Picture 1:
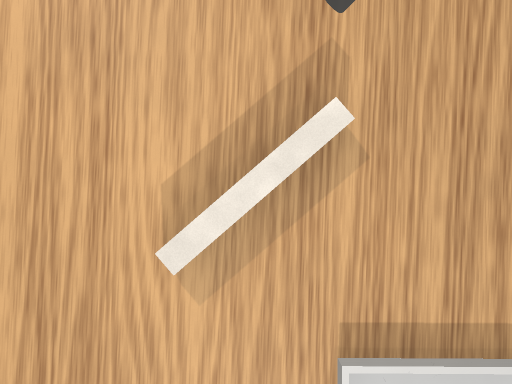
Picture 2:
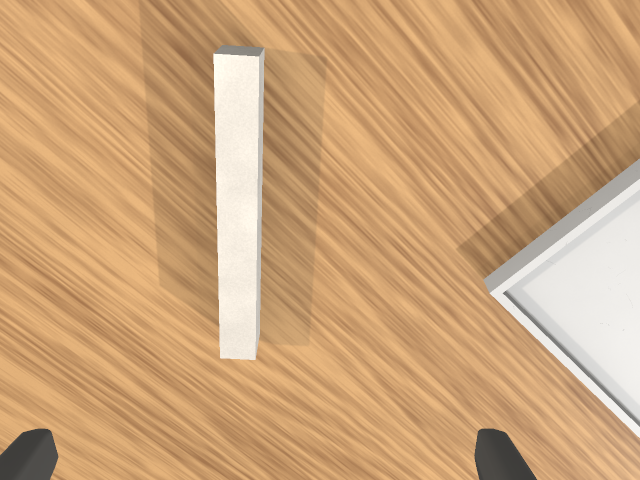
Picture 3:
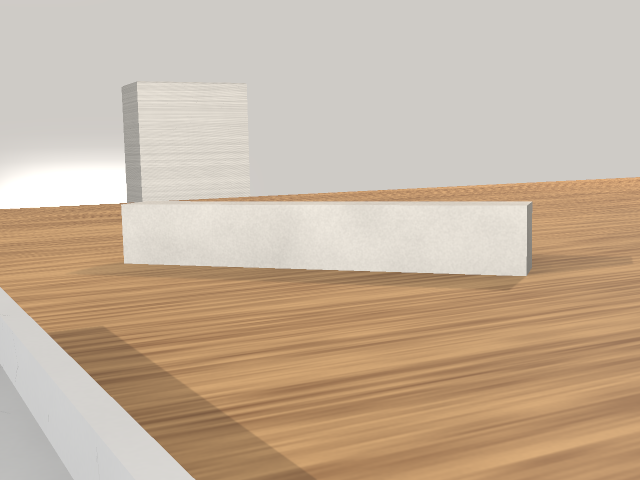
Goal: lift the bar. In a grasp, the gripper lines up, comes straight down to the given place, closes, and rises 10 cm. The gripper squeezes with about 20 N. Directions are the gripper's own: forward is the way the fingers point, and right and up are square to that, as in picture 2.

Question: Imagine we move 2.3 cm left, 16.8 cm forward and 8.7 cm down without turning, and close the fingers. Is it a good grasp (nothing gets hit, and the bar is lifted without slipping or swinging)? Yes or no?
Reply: Yes

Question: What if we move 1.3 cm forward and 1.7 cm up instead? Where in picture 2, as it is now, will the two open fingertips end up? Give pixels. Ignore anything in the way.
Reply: (66, 311) and (469, 310)

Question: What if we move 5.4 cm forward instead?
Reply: (145, 276) and (425, 275)
